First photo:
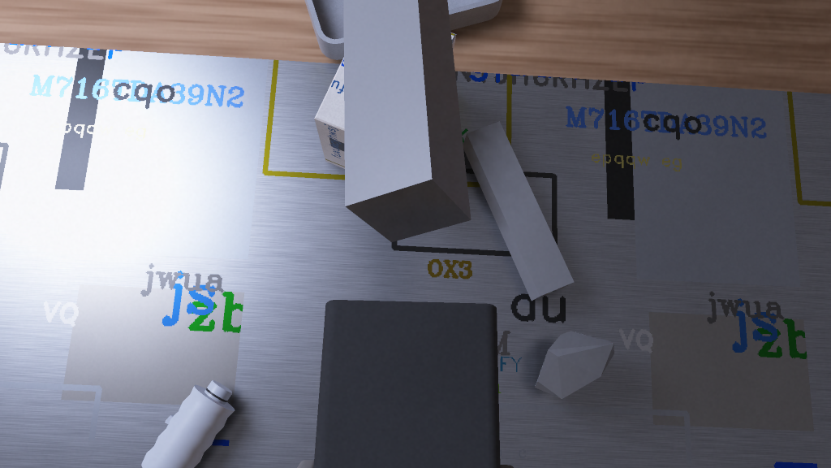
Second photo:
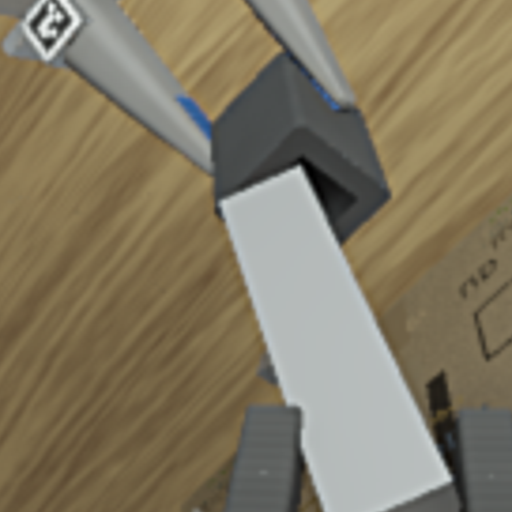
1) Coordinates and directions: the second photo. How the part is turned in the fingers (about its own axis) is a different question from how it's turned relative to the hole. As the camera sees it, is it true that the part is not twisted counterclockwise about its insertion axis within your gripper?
No
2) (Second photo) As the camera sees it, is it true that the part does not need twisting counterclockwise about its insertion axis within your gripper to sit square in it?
Yes
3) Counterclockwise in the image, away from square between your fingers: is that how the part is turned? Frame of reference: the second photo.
Yes
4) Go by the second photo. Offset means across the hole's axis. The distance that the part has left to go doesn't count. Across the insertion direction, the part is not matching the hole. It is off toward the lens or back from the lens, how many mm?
Toward the lens, 9.0 mm.
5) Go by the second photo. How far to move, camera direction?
9.0 mm away from the camera.
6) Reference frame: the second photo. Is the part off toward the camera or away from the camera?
toward the camera
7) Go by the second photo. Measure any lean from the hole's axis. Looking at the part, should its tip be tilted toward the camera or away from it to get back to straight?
away
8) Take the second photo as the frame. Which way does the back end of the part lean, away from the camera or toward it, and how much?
Away from the camera, 2 degrees.
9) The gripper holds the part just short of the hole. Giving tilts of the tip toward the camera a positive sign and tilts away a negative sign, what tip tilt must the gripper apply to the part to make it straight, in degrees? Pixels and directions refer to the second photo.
-2°
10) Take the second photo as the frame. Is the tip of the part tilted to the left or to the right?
The tip is tilted to the left.
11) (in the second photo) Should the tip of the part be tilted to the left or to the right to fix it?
The tip should be tilted to the right.
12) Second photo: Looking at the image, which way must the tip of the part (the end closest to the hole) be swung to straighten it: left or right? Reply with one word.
right
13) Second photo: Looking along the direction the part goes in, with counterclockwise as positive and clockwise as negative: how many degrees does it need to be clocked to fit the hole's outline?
27°
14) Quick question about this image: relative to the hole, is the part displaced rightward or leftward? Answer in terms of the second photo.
It's displaced leftward.
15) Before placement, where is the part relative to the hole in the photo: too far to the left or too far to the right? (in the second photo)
It's too far to the left.
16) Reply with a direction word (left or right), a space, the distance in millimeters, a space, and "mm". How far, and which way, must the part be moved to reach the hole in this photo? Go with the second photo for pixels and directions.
right 6.4 mm
